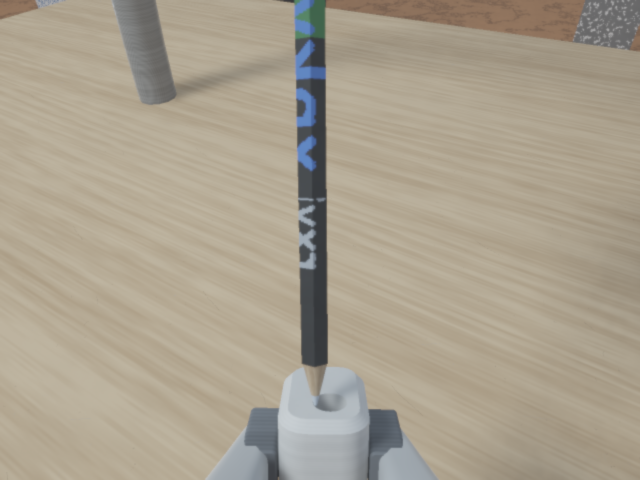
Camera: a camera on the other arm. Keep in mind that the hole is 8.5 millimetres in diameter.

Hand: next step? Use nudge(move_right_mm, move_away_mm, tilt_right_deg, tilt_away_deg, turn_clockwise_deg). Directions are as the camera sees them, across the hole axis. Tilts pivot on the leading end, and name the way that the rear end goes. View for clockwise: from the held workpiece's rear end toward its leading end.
nudge(3.5, 1.6, 1, -1, 0)

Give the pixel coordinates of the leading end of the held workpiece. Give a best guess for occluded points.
(315, 404)

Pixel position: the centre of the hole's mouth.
(329, 402)

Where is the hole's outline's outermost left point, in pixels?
(312, 401)

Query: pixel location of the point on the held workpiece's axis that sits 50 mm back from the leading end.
(312, 200)

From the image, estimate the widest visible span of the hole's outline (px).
34 px

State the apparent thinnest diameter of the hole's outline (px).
18 px

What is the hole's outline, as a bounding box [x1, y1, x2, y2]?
[312, 393, 347, 411]

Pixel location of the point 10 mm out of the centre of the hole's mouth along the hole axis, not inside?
(330, 364)

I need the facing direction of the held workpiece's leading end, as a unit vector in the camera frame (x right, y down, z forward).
[0.01, 0.98, 0.19]

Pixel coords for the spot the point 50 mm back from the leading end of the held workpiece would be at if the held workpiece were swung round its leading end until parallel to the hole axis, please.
(316, 200)

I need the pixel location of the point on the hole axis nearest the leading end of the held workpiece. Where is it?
(329, 401)

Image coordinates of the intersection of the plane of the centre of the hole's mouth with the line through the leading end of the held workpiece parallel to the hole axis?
(315, 405)
